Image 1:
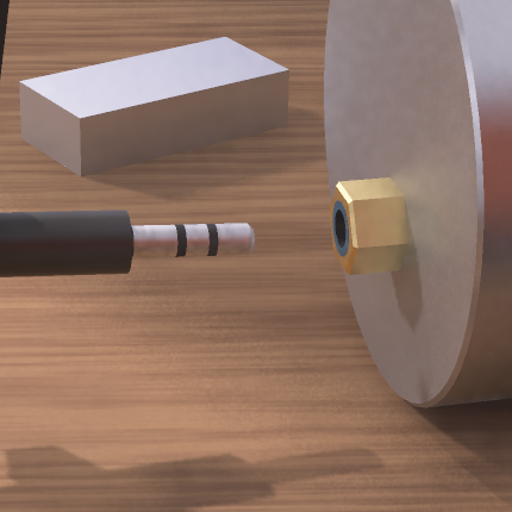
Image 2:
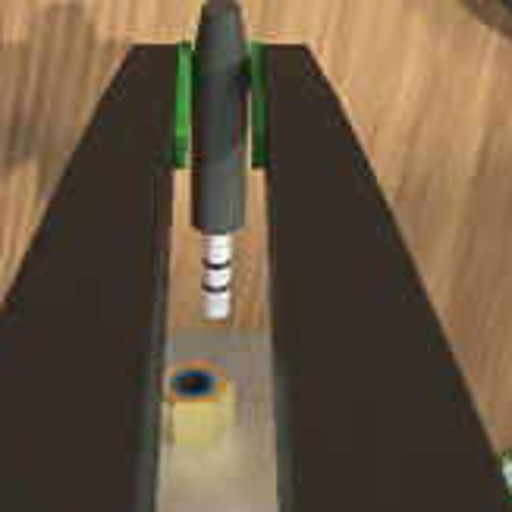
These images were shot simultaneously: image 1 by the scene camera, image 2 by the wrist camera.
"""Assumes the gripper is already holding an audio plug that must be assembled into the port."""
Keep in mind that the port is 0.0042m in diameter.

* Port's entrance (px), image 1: [340, 228]
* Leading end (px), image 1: [251, 238]
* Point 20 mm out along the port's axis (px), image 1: [162, 244]
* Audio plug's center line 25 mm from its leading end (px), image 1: [24, 244]
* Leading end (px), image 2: [215, 312]
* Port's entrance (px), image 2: [193, 383]
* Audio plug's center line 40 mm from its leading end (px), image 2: [220, 30]
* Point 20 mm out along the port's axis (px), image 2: [191, 246]
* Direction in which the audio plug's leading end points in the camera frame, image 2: [-0.02, 0.92, 0.39]
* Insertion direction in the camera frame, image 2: [0.00, 0.94, 0.33]
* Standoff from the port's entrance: 9 mm
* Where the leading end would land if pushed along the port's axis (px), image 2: [215, 373]
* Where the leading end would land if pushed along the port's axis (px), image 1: [332, 231]

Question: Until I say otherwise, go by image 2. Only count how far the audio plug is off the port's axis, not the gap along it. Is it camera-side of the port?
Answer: No.

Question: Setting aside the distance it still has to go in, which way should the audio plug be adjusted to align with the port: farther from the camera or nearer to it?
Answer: Nearer

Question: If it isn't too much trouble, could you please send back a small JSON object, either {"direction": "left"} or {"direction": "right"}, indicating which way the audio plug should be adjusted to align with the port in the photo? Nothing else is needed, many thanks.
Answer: {"direction": "left"}

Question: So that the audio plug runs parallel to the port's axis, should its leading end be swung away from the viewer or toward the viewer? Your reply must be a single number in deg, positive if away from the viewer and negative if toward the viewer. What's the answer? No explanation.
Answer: -3.4
